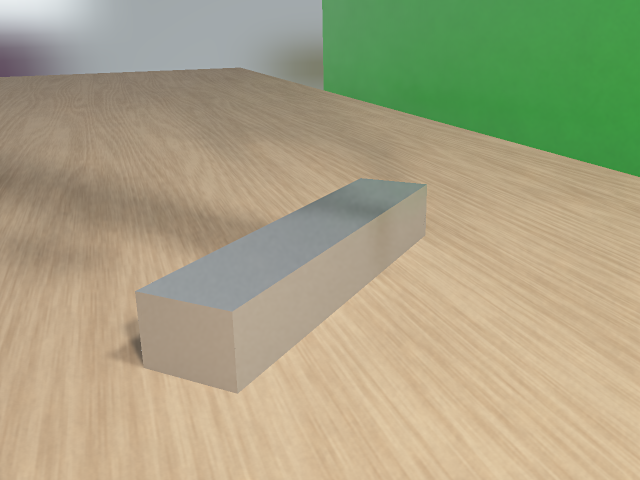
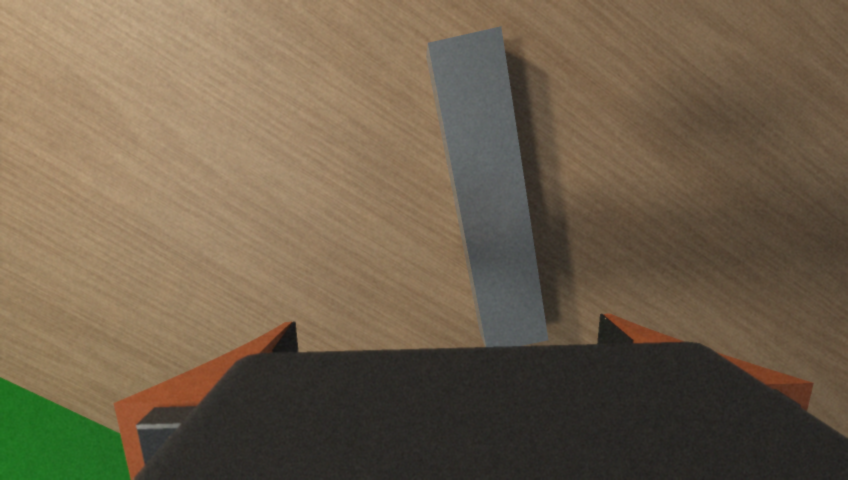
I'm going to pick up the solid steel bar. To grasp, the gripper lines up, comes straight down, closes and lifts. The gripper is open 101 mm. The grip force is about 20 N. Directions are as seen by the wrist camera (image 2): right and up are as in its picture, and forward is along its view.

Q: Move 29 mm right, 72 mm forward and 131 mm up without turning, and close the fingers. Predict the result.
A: It swings in the fingers, since they grip too far from its center of mass.
